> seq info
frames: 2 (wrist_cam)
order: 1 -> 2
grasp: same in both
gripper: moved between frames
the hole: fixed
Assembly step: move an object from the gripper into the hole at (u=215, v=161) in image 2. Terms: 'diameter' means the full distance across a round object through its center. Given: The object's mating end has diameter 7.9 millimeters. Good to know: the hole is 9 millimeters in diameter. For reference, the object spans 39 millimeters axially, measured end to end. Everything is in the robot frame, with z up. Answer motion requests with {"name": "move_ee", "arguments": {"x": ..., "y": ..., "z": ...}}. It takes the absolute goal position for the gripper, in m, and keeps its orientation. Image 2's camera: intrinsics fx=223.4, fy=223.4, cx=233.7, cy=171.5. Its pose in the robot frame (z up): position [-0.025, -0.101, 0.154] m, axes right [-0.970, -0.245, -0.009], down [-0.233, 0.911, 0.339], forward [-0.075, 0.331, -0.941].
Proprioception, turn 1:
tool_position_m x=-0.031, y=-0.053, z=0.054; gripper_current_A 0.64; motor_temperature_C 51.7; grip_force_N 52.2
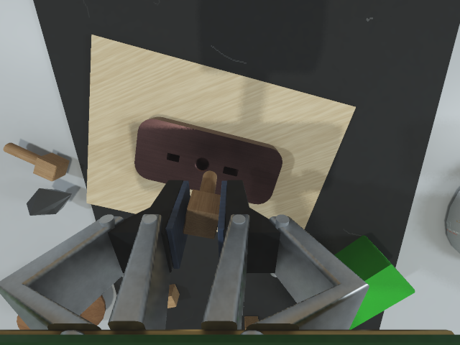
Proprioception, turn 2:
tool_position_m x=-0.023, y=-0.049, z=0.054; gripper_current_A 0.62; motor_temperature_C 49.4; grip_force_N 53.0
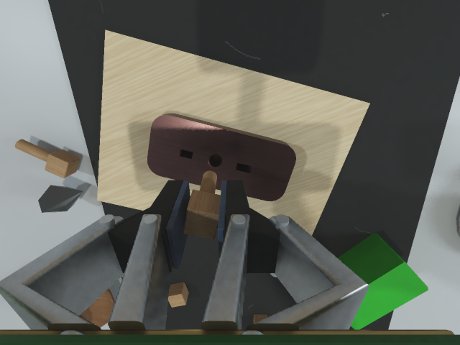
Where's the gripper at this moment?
x=-0.023, y=-0.049, z=0.054
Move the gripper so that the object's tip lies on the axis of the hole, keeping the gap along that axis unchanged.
{"name": "move_ee", "arguments": {"x": -0.023, "y": -0.048, "z": 0.054}}
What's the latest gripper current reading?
0.62 A
